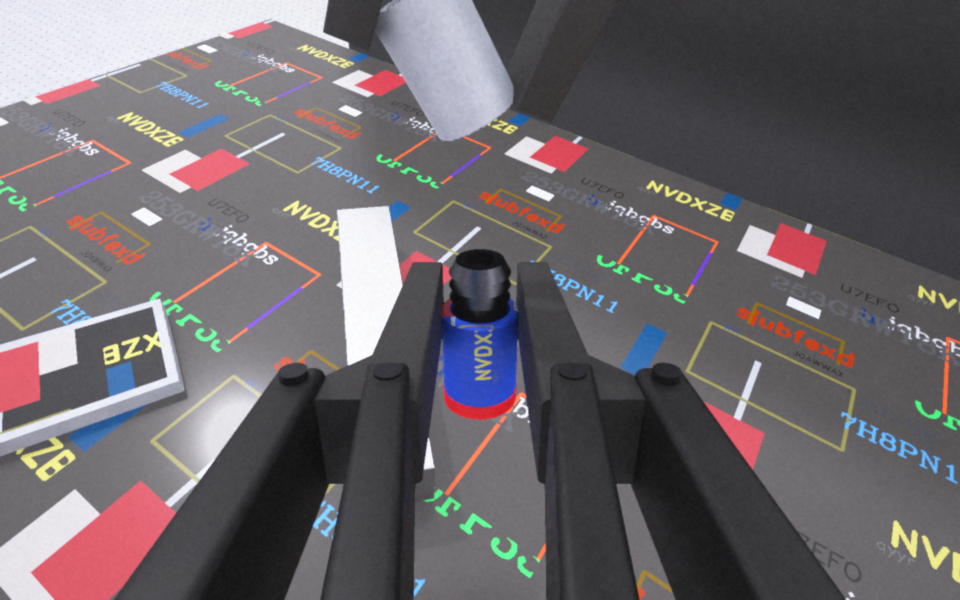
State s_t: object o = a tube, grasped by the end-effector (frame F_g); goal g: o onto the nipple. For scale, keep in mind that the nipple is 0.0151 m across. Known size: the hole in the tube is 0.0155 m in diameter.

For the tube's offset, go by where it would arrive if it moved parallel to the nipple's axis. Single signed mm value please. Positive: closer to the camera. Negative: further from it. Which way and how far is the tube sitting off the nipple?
1
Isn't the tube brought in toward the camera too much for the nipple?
Yes
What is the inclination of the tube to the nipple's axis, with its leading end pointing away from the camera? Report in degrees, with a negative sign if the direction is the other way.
6.5
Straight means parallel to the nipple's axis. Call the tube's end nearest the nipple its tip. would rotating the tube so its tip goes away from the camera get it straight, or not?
no
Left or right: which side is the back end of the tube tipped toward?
Left
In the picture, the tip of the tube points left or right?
right
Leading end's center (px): (477, 116)
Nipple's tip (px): (479, 259)
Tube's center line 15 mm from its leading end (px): (440, 46)
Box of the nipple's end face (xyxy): [455, 249, 504, 270]
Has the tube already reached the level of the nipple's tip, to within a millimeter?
No
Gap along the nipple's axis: 33 mm
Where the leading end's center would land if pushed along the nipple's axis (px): (478, 261)
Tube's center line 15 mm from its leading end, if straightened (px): (477, 34)
